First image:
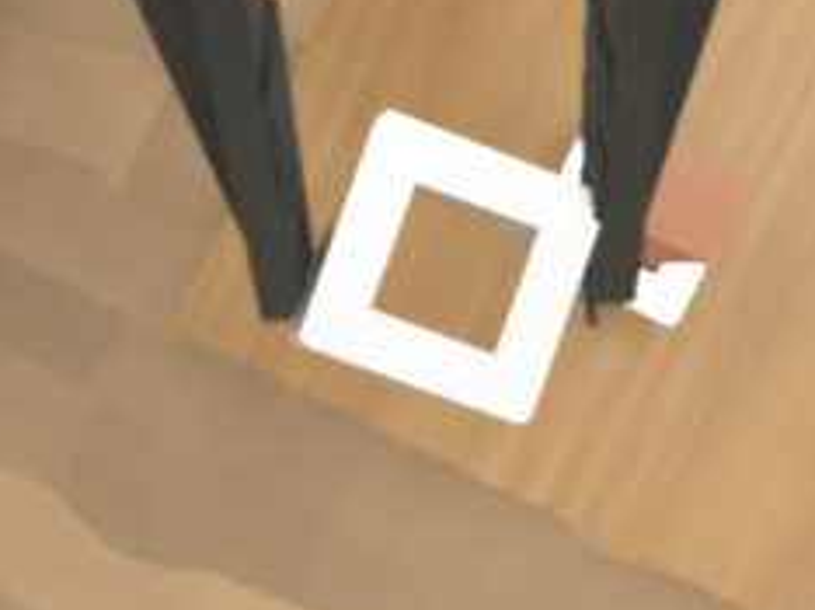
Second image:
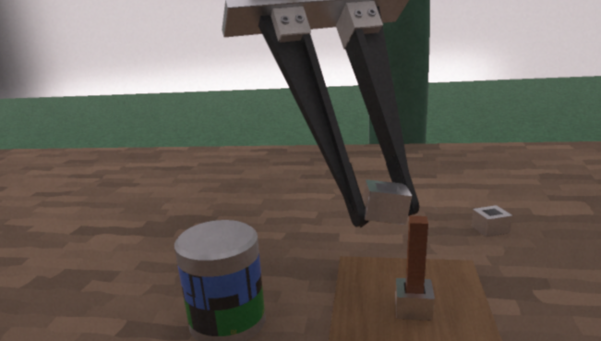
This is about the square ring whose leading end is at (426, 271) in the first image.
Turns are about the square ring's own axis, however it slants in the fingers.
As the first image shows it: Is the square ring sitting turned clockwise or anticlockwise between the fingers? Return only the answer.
Clockwise

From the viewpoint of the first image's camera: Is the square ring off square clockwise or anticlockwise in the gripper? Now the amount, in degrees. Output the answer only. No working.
23.1 degrees clockwise

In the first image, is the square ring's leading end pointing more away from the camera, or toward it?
Away
